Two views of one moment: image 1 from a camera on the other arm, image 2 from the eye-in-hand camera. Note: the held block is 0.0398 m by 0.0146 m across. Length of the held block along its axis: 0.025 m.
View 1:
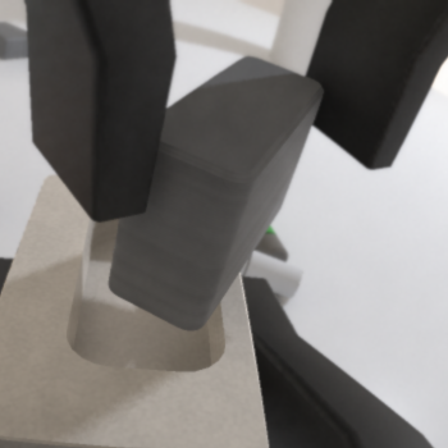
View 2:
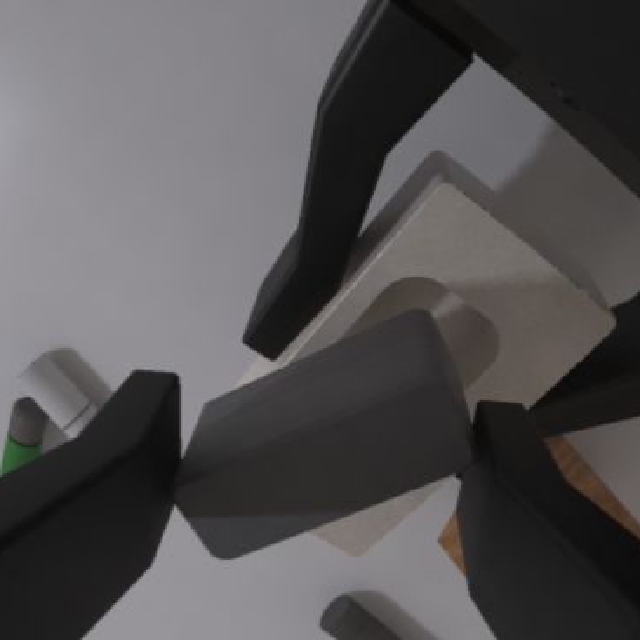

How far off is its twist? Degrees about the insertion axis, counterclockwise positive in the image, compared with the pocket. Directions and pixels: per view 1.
-26

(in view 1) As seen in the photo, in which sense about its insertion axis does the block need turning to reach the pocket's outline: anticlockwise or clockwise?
anticlockwise

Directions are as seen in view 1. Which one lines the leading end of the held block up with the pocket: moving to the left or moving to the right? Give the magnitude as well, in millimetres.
left, 8.5 mm

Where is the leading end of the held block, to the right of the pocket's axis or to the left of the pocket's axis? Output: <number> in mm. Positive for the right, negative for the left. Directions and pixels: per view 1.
8.5

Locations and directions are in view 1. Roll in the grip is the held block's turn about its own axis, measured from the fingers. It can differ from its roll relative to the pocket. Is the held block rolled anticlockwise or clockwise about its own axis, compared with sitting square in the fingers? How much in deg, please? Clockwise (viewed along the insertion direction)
anticlockwise, 31°

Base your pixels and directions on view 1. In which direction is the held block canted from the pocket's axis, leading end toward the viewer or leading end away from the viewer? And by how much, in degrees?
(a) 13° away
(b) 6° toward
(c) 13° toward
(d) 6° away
d

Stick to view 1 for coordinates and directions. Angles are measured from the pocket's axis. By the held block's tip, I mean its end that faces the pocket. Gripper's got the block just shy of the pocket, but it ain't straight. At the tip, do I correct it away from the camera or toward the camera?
Toward

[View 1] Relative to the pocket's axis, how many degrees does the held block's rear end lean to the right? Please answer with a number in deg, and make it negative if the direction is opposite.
6

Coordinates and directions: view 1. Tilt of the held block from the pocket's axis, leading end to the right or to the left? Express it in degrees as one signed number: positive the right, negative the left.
-6
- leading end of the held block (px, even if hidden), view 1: (205, 241)
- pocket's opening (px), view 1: (149, 265)
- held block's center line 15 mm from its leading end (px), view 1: (230, 161)
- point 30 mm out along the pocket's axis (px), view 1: (166, 85)
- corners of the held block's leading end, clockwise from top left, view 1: (214, 176), (278, 205), (192, 334), (107, 291)
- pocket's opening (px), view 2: (369, 400)
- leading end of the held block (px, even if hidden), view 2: (328, 393)
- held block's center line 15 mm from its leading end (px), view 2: (323, 441)
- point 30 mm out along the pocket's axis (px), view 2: (369, 530)
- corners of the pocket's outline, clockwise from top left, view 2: (409, 260), (516, 340), (336, 512), (236, 455)
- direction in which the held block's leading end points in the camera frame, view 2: [0.09, -0.48, 0.87]
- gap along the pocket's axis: 5.6 mm
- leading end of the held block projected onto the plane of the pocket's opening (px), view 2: (329, 373)
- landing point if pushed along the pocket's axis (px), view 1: (201, 270)

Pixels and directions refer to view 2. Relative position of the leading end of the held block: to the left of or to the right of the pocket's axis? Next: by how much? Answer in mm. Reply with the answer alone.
left, 6.7 mm

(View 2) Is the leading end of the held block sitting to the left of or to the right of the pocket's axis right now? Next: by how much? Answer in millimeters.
left, 6.7 mm

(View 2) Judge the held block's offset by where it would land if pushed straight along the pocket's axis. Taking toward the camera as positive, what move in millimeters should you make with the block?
-5.2 mm

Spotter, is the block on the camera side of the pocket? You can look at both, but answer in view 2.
Yes
